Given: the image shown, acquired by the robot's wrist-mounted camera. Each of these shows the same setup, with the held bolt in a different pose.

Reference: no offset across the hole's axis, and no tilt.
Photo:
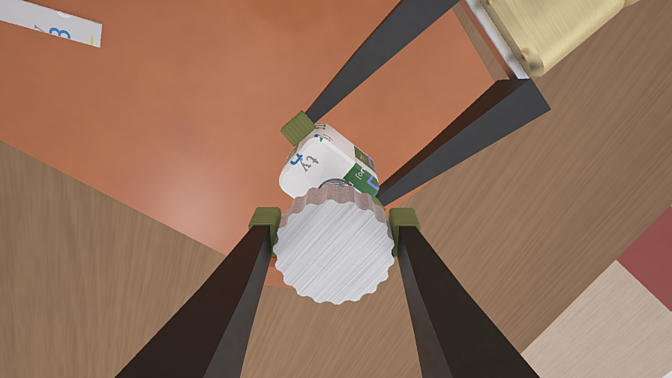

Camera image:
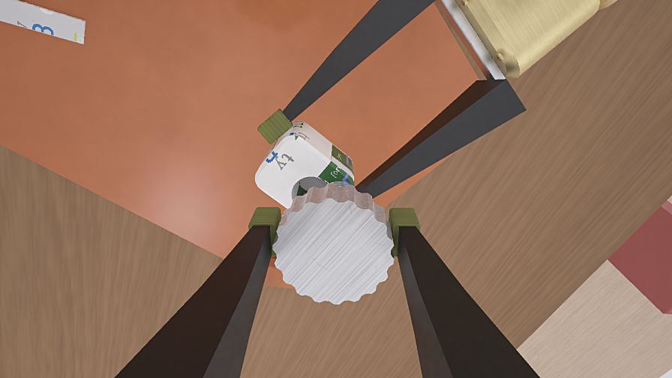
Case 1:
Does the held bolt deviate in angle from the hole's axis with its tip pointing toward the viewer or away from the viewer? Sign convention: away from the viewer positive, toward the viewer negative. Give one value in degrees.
1

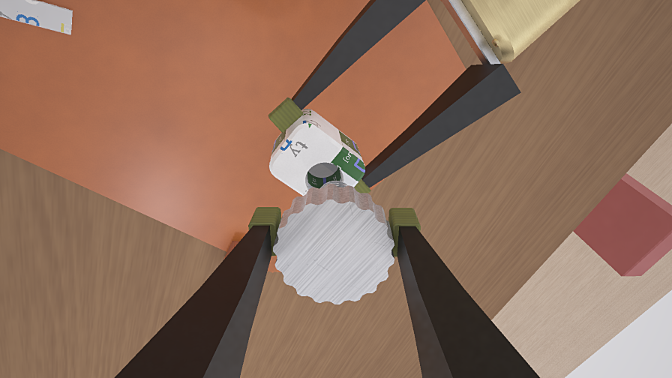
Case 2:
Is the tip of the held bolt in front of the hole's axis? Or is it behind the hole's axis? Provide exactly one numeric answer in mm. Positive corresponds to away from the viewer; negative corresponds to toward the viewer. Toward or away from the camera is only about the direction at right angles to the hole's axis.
4.5
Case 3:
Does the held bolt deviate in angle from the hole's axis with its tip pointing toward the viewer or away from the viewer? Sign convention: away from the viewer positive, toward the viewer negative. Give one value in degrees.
3

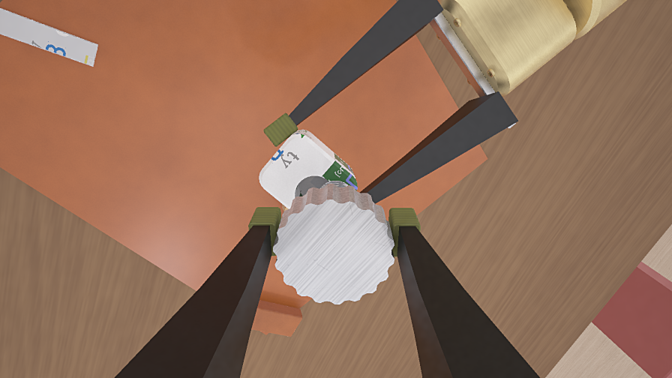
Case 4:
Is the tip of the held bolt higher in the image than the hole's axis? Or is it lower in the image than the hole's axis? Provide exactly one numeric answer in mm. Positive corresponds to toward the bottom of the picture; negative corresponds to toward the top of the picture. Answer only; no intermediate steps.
0.4
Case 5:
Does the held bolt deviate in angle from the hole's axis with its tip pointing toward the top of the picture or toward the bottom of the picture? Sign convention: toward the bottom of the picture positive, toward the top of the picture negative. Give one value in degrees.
-10

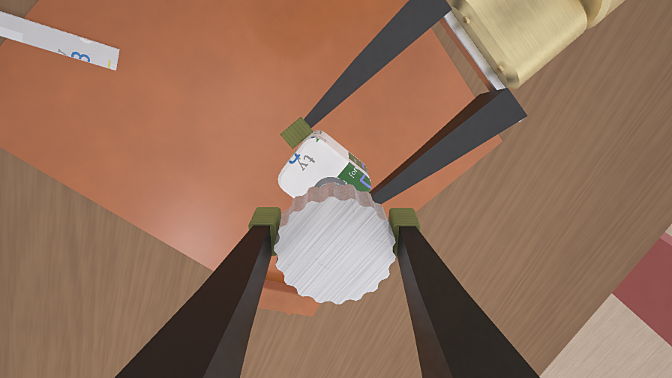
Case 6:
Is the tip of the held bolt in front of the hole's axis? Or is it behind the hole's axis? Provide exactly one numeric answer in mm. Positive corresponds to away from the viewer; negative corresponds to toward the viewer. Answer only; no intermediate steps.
-2.3
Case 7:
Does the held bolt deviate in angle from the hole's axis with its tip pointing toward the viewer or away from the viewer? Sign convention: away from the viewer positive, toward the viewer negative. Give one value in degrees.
-4
